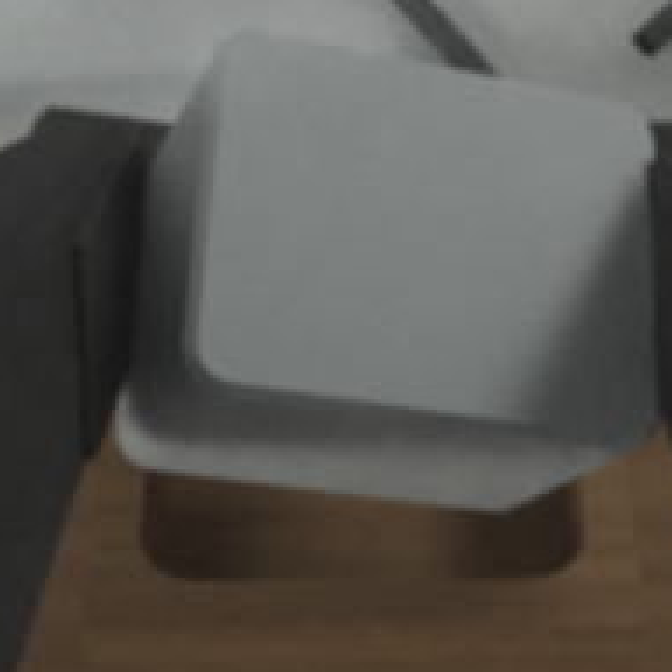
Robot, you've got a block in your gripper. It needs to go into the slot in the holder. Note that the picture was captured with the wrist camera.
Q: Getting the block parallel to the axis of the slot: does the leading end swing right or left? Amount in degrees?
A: 18 degrees right

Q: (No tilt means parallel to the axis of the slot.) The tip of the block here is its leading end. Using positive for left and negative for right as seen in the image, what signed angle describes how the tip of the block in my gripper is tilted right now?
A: 18°

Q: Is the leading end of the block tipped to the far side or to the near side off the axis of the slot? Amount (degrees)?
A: 20 degrees to the far side

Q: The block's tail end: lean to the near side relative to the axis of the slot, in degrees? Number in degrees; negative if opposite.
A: 20
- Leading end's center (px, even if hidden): (335,329)
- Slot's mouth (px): (363,422)
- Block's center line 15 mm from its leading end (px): (397,273)
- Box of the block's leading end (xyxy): [120, 155, 520, 506]
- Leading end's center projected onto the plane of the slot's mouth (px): (339,424)
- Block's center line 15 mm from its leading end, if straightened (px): (330,210)
